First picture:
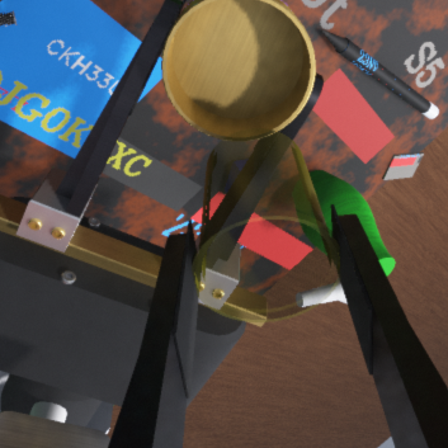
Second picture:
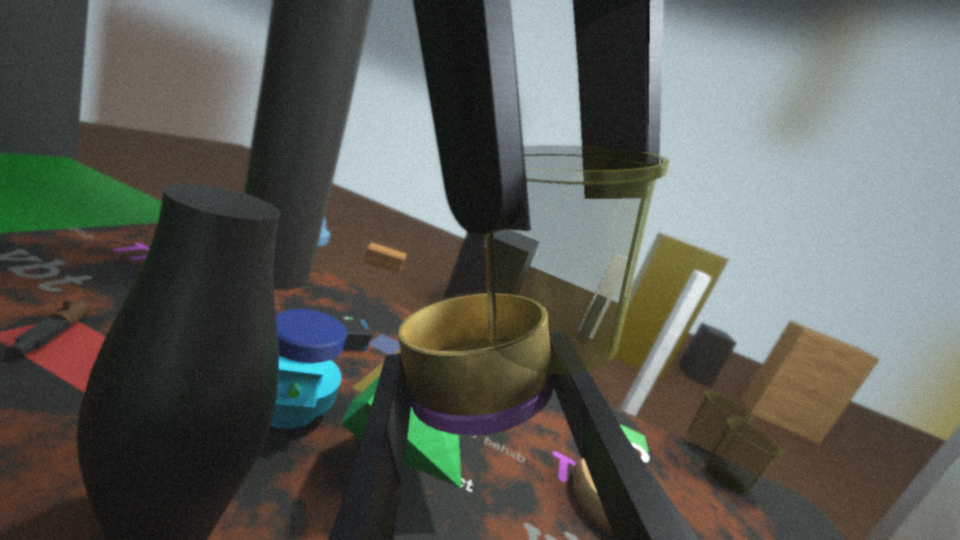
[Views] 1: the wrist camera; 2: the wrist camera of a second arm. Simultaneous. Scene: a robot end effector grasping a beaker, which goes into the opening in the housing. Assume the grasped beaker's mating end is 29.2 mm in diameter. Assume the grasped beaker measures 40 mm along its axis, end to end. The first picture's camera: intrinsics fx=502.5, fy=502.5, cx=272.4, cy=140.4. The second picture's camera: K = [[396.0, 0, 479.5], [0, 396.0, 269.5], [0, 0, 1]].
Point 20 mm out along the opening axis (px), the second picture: (462, 251)

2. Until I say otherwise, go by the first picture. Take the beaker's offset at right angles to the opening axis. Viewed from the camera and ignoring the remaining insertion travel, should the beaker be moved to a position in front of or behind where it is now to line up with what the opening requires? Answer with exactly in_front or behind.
in_front

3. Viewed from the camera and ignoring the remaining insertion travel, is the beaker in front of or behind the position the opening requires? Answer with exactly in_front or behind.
behind
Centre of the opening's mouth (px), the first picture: (239, 71)
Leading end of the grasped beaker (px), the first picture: (255, 169)
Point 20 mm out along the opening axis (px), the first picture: (240, 92)
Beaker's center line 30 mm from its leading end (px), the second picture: (563, 206)

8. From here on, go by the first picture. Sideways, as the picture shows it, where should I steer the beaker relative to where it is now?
Further left

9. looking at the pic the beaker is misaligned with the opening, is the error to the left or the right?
to the right
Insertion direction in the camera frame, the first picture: [-0.08, -0.39, 0.92]
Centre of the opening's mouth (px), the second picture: (472, 318)
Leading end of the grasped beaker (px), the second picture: (551, 334)
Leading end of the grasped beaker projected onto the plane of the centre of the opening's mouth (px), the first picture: (255, 165)

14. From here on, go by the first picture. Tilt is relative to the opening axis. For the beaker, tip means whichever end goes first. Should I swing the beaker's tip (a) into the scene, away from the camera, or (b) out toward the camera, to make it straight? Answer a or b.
a

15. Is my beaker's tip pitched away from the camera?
No.
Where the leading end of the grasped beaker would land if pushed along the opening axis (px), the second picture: (552, 345)
